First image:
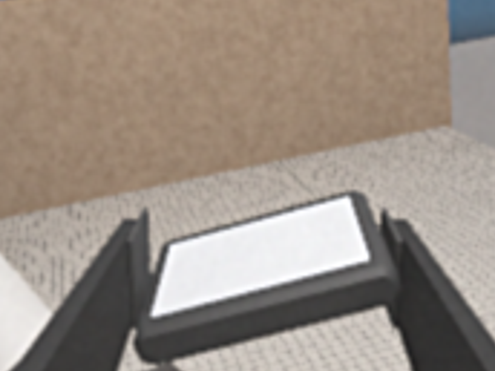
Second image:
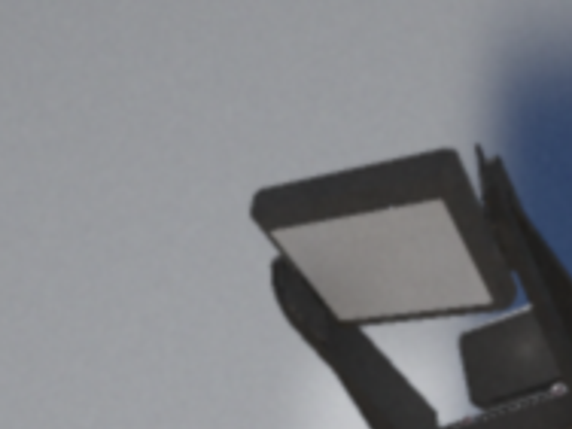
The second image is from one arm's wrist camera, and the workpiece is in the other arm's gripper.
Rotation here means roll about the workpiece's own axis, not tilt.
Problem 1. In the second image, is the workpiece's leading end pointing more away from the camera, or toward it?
toward

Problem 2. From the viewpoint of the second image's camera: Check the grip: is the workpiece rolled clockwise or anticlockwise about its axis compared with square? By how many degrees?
clockwise, 16°

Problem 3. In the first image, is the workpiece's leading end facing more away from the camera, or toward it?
away

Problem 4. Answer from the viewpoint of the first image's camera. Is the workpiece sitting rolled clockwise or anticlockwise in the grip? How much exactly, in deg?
anticlockwise, 16°

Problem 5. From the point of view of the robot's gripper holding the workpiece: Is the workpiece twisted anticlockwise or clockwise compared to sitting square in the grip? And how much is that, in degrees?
anticlockwise, 16°

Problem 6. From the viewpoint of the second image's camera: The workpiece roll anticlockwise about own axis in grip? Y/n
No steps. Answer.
no
